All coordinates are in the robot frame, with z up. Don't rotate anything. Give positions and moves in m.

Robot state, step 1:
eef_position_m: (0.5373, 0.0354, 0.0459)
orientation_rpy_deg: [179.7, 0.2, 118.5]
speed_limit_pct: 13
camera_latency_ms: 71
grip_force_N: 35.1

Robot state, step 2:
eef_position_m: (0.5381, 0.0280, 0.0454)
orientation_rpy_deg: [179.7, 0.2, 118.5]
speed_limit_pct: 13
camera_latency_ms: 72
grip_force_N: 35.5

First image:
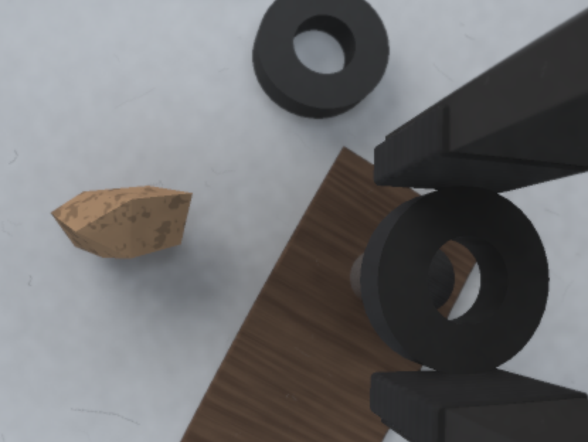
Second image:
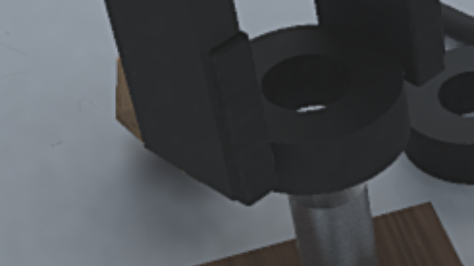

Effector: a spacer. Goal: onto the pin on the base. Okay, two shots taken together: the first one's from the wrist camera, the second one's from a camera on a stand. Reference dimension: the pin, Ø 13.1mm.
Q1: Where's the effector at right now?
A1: (0.5381, 0.0280, 0.0454)
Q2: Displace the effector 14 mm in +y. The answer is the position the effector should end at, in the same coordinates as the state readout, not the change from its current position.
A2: (0.5381, 0.0420, 0.0454)
